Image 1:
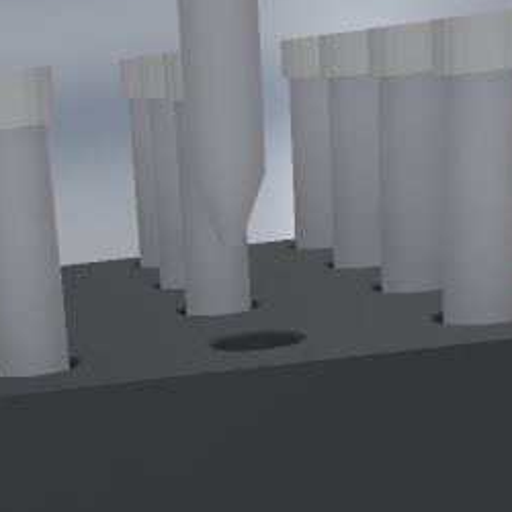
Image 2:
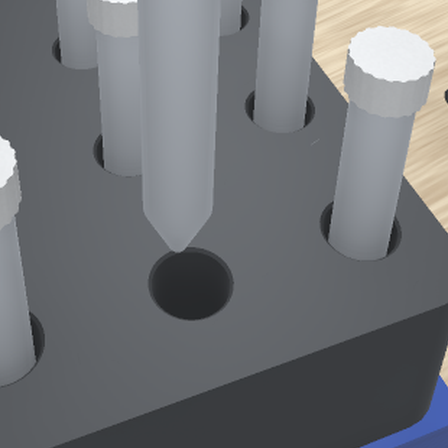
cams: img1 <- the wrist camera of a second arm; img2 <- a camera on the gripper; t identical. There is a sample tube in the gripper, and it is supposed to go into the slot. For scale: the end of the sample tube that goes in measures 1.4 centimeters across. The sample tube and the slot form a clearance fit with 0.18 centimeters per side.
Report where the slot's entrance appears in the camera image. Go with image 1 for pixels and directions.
(256, 340)

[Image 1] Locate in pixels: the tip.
(230, 245)

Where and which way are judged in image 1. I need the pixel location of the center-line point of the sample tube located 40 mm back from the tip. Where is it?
(218, 15)

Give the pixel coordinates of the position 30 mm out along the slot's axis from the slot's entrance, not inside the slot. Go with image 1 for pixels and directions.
(248, 179)

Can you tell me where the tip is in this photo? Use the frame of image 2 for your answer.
(177, 245)

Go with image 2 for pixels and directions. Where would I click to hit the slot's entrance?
(190, 282)

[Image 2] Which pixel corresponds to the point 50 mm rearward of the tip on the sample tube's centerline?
(178, 61)

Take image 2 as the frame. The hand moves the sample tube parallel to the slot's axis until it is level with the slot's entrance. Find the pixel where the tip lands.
(177, 300)

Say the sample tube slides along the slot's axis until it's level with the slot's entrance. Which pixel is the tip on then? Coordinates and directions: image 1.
(236, 346)

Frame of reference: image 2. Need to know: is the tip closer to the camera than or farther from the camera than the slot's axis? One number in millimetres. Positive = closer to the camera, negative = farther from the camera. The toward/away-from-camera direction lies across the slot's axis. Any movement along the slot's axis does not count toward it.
4.7

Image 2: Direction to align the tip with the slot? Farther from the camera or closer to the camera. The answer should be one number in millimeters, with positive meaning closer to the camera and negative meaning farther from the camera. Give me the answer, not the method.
-4.7

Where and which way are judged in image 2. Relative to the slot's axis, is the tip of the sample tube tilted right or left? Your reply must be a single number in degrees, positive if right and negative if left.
0.0

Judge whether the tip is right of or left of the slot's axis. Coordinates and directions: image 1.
Left

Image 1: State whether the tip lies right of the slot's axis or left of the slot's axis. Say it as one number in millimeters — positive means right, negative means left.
-3.8
